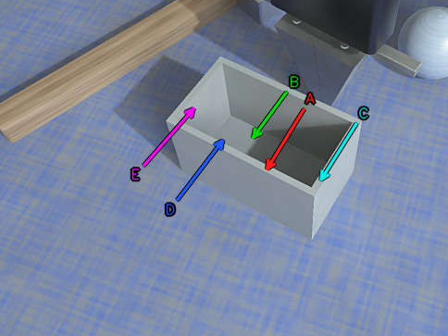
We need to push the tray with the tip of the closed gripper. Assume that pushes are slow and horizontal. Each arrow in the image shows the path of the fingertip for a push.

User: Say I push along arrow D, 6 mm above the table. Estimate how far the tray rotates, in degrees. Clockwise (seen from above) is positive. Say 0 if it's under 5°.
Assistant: 34
